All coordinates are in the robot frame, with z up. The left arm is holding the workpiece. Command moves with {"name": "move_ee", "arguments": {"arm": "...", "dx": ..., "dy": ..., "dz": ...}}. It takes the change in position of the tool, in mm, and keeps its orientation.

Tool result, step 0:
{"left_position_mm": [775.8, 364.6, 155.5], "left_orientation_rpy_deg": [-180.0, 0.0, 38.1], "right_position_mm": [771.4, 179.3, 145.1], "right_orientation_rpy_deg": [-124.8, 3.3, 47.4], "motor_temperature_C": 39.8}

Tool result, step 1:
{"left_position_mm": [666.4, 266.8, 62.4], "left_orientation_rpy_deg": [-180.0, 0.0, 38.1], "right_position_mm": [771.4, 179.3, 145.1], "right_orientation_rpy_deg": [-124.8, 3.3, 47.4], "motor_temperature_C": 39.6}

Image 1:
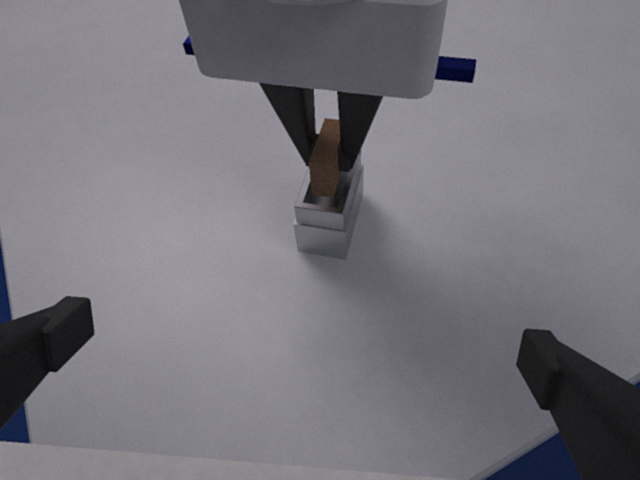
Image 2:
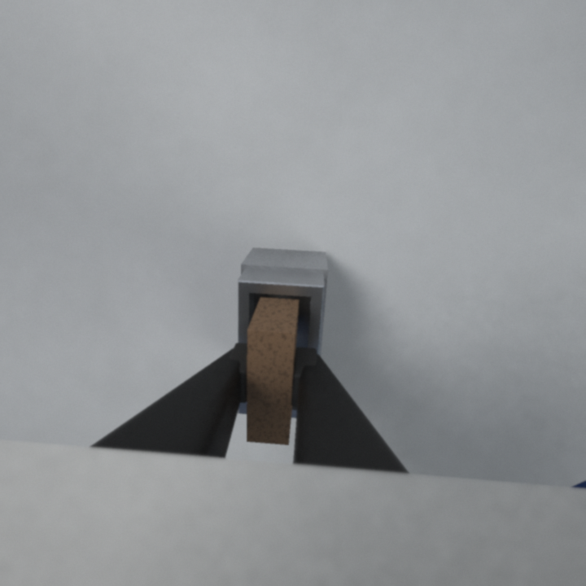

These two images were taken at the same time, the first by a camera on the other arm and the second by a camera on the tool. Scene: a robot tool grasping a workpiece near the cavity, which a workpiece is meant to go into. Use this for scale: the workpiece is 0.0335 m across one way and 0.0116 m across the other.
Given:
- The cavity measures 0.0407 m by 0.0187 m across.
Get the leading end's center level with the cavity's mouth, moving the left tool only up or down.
{"name": "move_ee", "arguments": {"arm": "left", "dx": 0.0, "dy": 0.0, "dz": -0.2}}

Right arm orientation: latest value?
[-124.8, 3.3, 47.4]
